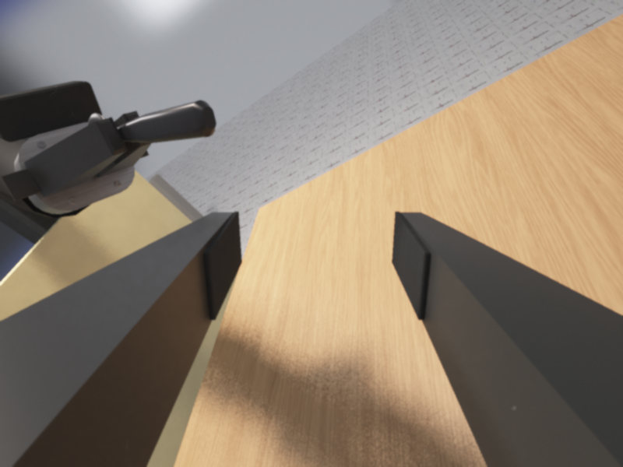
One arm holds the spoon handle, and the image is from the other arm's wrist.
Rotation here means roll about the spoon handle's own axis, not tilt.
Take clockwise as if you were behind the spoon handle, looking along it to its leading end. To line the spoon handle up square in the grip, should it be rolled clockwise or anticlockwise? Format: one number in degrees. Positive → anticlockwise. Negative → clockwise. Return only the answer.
-6
